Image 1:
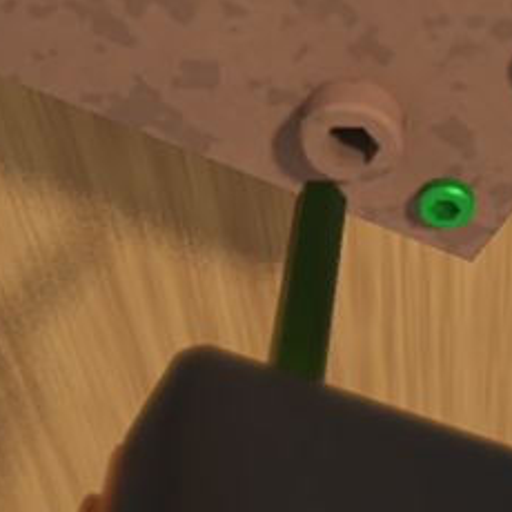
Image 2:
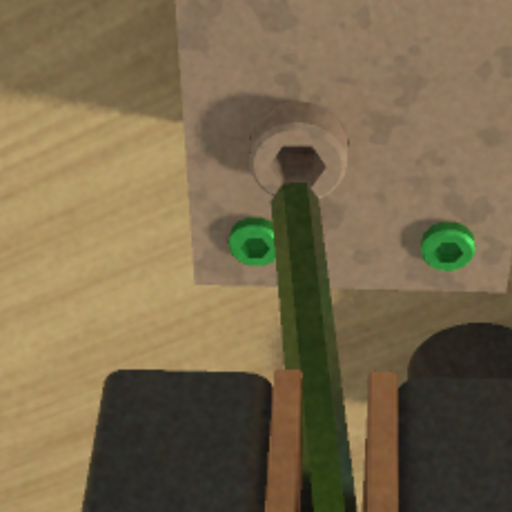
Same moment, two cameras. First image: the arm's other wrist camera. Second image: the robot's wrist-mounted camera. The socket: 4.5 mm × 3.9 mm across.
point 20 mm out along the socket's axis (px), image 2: [286, 345]
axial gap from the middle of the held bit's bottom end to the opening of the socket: 6.1 mm

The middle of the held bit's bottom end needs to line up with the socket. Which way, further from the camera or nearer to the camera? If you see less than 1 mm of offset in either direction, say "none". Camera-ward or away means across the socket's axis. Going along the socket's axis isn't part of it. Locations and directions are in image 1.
none
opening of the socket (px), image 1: [350, 147]
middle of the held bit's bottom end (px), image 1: [322, 196]
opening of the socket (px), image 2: [297, 166]

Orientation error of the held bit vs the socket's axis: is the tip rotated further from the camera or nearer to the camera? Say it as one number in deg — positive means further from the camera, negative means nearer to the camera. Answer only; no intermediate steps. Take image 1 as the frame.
+6

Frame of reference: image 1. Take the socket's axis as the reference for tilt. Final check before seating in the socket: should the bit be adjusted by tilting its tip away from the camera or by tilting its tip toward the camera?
It should be adjusted by tilting its tip 6° toward the camera.
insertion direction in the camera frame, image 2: [0.04, -0.74, 0.67]
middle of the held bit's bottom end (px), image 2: [294, 198]
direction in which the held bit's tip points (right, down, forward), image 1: [0.01, -0.70, 0.72]
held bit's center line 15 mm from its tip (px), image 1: [299, 347]
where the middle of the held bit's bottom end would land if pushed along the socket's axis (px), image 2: [297, 148]
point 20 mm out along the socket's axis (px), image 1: [326, 360]
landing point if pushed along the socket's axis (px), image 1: [329, 138]
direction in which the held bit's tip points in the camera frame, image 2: [-0.06, -0.70, 0.71]

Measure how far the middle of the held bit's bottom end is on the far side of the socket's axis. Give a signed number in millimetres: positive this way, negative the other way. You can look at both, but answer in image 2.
-1.7

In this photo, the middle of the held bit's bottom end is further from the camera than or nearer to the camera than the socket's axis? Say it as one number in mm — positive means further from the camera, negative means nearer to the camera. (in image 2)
-1.7
